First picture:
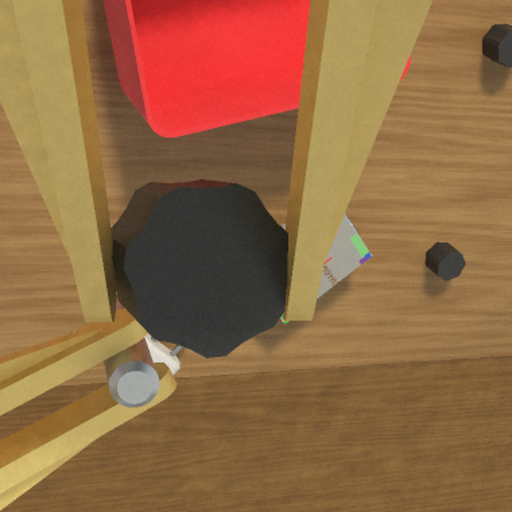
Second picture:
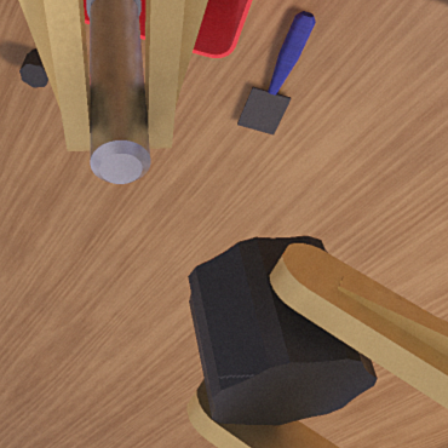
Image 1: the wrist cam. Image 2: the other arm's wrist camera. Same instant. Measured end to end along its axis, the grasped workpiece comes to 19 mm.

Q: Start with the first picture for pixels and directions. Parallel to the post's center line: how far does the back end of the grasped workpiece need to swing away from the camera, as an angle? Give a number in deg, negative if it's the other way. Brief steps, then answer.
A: Leading end at (180, 254)
10 mm back along its center line: (195, 262)
If it were straight, that would be at (190, 271)
The difference has a component of 6.5 px closer to the camera
At about 6.8 px/mm, that's 6.5 / 6.8 = 1.0 mm
Its back end leans asin(1.0 / 10) = 6° that way, so its leading end points farther from the camera
Answer: 6

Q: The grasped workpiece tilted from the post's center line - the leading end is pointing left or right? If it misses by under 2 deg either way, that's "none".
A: Left

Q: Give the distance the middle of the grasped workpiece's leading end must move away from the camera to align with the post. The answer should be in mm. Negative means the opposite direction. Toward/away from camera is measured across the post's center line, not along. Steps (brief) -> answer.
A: The first picture: leading end at (180, 254), post at (135, 387)
The second picture: leading end at (260, 276), post at (120, 169)
Let g be the gap along the axis, d the offset away from the first picture's camera, and s the offset to the right in the first picture
s ≈ 14.6 mm
In the first picture it looks -17.8 mm out along the axis: 0.4 g + 0.91 d - 0.12 s = -17.8
In the second picture it looks 17.0 mm out along the axis: 0.7 g - 0.04 d + 0.71 s = 17.0
Solving: g = 8.3 mm, d = -21.3 mm
Answer: 21.3
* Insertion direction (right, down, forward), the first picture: [-0.22, -0.36, 0.91]
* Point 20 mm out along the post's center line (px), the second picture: (125, 282)
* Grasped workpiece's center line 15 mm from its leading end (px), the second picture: (284, 368)
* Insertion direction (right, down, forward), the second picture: [-0.05, -0.74, 0.67]
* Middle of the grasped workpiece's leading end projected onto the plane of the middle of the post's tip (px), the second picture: (252, 235)
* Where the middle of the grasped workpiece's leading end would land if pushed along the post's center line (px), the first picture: (172, 242)

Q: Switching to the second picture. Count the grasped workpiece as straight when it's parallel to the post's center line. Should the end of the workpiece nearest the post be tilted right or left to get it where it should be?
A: right

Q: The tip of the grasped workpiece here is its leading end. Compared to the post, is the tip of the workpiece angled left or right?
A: Left.

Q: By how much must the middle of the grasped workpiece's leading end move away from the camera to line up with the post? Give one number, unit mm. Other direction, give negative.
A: -18.2

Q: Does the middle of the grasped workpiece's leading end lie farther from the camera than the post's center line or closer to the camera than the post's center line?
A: Farther
